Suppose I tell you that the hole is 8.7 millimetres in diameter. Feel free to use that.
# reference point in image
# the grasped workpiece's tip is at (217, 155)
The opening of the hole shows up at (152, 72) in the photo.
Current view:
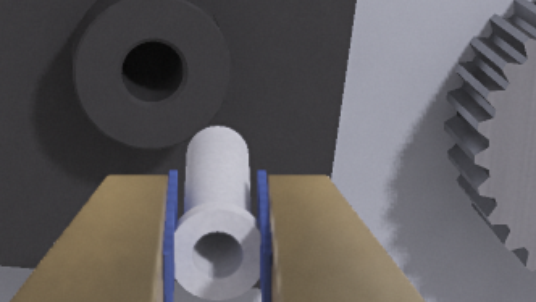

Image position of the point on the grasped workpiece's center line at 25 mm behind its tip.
(217, 244)
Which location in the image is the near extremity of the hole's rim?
(143, 43)
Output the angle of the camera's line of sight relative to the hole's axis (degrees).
14.4°
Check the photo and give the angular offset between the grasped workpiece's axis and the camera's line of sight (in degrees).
21.8°
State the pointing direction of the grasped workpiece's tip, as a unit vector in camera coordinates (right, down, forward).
[0.00, -0.19, 0.98]
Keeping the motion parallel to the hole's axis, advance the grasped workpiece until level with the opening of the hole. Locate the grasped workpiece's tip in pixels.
(197, 98)
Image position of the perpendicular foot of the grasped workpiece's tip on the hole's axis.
(166, 126)
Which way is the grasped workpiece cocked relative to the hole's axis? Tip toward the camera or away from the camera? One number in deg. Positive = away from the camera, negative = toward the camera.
-2.9
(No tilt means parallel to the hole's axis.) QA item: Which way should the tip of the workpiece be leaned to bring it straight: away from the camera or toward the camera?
The tip should be leaned 2.9° away from the camera.
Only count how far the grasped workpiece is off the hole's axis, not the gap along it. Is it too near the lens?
No
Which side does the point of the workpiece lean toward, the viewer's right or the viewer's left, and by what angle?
The viewer's right, 7.1°
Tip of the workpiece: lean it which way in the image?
Left
